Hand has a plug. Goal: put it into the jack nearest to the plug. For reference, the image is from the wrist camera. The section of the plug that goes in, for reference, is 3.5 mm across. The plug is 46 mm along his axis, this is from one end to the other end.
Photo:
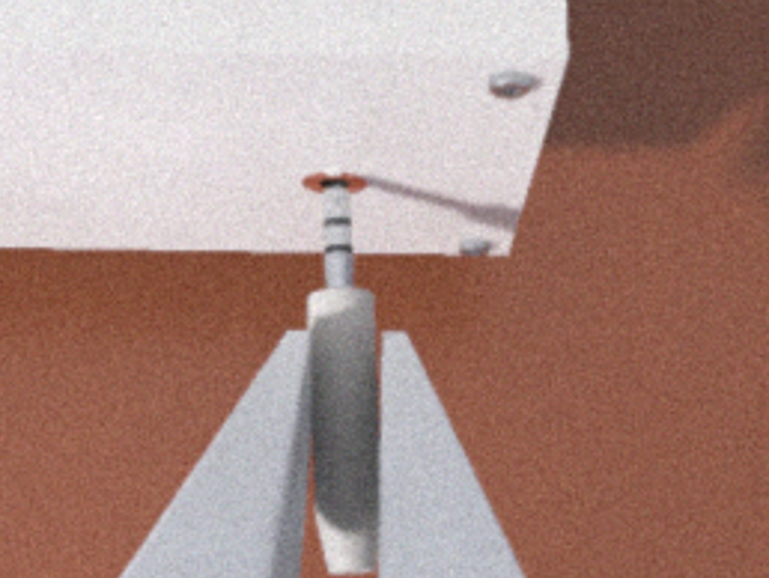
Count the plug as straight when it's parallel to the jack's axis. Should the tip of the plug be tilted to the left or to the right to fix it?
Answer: The tip should be tilted to the right.

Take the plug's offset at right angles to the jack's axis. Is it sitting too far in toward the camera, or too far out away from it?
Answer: Too far in toward the camera

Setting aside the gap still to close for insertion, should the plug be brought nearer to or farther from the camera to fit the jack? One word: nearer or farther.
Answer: farther
